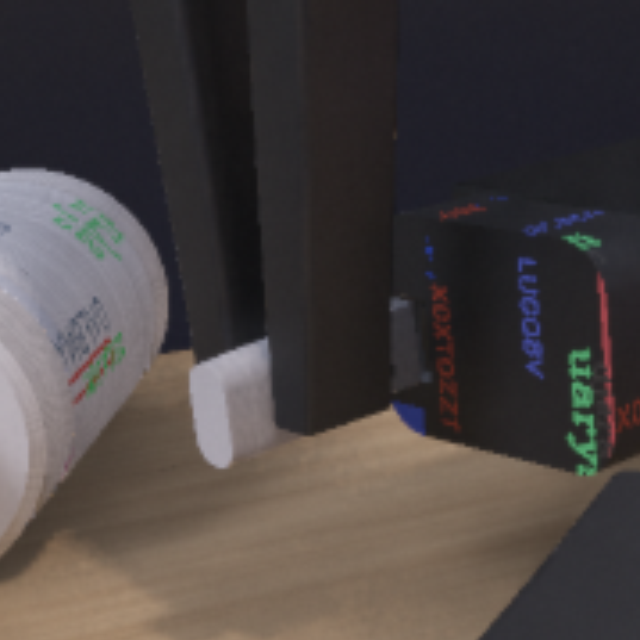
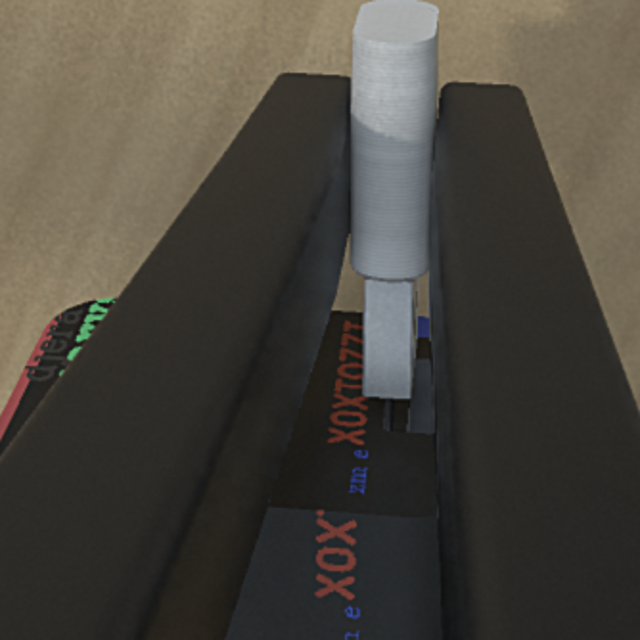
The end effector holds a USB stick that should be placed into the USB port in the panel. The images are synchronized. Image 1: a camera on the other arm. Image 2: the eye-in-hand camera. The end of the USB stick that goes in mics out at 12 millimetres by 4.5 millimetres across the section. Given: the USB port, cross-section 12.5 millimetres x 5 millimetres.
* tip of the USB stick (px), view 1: (407, 339)
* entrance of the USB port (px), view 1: (416, 339)
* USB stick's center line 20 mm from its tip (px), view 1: (297, 383)
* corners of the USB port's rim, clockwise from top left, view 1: (401, 295), (424, 299), (431, 383), (408, 378)
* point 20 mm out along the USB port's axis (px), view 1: (306, 374)
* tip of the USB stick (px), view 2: (390, 366)
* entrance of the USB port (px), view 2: (411, 394)
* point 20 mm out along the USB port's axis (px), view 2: (418, 204)
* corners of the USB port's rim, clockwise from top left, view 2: (389, 357), (438, 360), (436, 434), (382, 430)
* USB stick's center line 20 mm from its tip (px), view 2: (394, 169)
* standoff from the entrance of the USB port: 3 mm
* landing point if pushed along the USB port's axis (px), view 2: (389, 399)
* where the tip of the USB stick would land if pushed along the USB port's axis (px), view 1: (425, 333)
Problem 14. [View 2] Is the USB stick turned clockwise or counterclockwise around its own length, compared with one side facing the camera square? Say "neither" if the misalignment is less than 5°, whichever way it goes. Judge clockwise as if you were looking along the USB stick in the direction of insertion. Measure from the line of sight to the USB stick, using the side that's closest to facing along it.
neither
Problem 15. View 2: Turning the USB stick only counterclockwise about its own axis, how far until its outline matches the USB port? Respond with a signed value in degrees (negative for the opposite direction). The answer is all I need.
+1
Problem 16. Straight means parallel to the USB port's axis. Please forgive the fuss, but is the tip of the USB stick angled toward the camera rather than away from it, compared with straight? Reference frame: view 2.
Yes
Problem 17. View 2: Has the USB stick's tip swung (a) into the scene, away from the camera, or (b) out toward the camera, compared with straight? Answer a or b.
b
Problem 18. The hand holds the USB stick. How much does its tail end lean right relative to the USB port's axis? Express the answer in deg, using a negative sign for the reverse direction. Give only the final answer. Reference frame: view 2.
-1
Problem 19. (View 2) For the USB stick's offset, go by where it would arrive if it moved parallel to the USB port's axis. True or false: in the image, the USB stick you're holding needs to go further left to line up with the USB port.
False
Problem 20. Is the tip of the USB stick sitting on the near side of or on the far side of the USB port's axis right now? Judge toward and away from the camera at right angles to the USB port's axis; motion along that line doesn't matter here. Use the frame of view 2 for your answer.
near side
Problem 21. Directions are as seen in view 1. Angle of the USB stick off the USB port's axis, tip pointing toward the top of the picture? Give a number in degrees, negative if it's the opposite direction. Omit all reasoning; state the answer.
+3
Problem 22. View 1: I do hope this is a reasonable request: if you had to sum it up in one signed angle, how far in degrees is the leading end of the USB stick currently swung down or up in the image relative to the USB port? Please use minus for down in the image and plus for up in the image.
+3°
